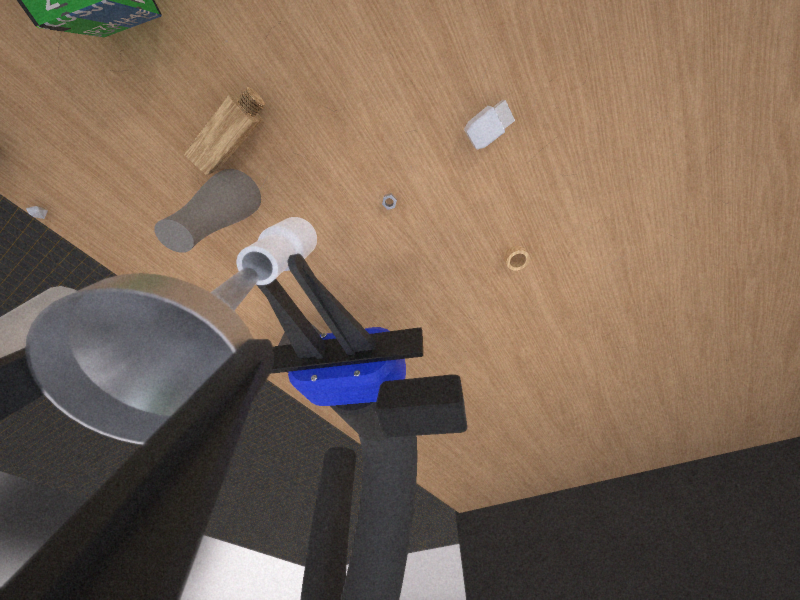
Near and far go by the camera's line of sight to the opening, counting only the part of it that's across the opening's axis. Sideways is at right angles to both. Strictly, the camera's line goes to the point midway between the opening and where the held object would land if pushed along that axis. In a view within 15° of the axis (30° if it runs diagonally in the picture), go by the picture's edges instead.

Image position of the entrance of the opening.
[257, 266]

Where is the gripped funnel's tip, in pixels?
[248, 276]

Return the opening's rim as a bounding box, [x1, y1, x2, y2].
[241, 251, 272, 280]

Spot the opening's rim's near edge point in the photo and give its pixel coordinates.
[268, 258]

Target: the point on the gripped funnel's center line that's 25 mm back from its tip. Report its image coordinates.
[227, 297]

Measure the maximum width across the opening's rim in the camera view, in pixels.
33

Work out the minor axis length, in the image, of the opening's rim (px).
27

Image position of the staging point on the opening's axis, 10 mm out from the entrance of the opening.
[248, 273]

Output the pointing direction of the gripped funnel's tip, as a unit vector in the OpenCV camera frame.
[-0.11, -0.41, 0.90]

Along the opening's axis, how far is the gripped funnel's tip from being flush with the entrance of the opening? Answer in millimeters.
3 mm

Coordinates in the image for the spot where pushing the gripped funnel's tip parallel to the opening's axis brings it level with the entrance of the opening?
[251, 274]

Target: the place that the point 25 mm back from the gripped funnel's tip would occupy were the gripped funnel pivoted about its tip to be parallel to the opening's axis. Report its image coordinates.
[220, 297]

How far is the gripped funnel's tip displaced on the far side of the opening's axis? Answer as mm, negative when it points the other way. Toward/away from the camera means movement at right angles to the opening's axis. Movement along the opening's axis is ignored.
+5

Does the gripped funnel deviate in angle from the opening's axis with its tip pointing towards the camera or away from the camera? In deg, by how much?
5° away
